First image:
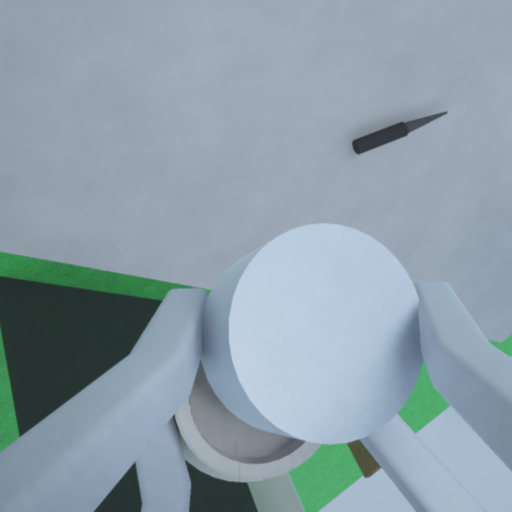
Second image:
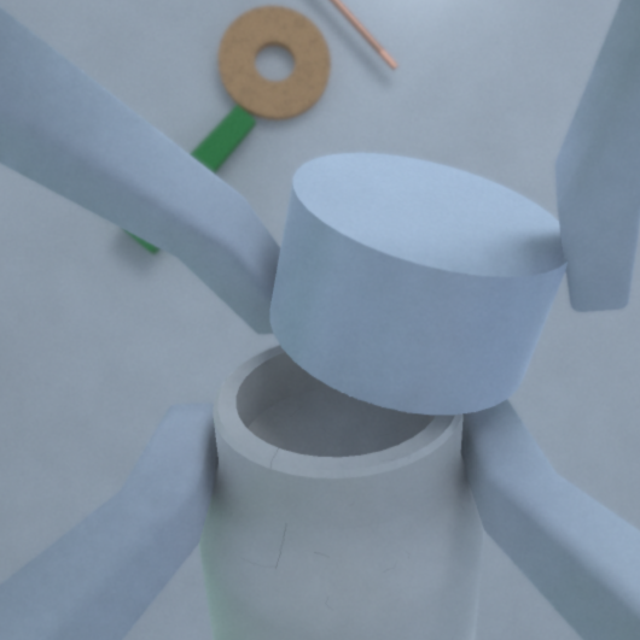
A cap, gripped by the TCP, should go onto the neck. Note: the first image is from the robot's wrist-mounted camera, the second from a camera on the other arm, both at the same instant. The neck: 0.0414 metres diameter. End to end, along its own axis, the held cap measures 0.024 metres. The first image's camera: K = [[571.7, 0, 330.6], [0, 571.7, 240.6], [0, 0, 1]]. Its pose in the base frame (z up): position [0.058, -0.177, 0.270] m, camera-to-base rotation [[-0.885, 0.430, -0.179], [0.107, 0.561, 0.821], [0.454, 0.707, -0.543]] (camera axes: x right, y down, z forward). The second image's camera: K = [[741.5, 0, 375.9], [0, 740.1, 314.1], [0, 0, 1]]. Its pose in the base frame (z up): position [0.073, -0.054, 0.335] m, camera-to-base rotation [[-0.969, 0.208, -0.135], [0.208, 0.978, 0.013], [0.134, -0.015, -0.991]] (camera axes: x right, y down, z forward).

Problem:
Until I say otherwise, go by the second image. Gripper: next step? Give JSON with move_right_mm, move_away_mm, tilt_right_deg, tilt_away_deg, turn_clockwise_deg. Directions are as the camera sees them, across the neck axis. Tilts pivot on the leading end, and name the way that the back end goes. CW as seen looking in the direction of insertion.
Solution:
{"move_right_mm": -10.3, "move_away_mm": -11.0, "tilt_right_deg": -13, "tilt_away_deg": 3, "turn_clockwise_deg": 0}
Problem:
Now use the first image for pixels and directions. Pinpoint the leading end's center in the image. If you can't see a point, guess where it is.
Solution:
(291,336)
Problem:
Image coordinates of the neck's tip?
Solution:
(259,391)
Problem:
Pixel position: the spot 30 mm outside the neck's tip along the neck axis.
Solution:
(275,398)
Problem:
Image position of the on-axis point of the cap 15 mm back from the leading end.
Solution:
(316,332)
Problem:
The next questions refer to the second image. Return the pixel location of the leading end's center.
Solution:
(398,333)
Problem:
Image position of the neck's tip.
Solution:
(339,392)
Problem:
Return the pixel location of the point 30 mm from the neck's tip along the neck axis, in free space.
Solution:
(334,222)
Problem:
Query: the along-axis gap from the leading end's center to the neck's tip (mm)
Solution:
5
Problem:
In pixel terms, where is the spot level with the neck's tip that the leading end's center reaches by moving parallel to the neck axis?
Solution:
(398,358)
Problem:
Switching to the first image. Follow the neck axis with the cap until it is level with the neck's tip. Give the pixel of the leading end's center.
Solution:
(287,337)
